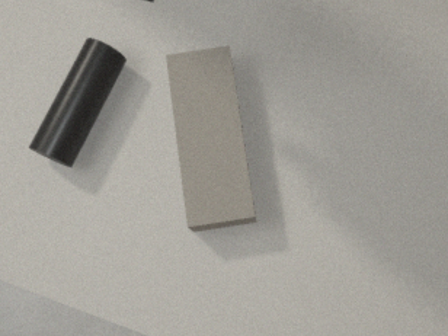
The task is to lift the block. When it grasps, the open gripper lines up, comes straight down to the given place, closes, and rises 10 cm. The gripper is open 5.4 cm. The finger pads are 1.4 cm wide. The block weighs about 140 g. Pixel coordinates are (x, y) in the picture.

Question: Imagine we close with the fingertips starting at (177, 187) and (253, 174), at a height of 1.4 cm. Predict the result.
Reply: It's held firmly, and lifts cleanly.
